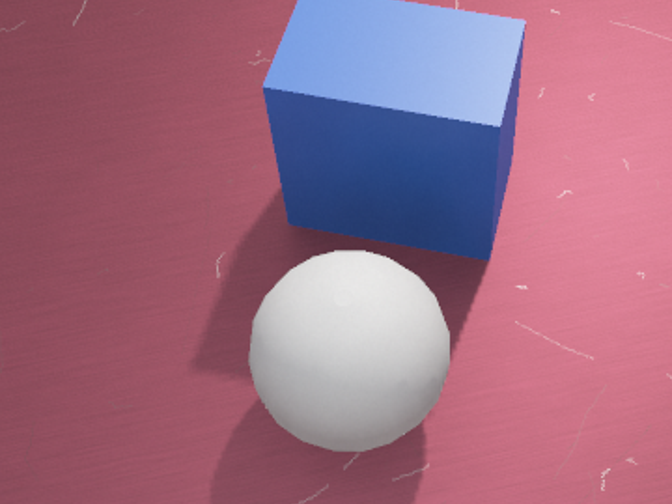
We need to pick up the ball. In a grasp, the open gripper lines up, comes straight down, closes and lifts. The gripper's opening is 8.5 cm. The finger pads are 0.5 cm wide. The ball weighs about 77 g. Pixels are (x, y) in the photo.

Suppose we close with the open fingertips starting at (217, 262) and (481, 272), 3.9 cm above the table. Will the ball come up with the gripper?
No
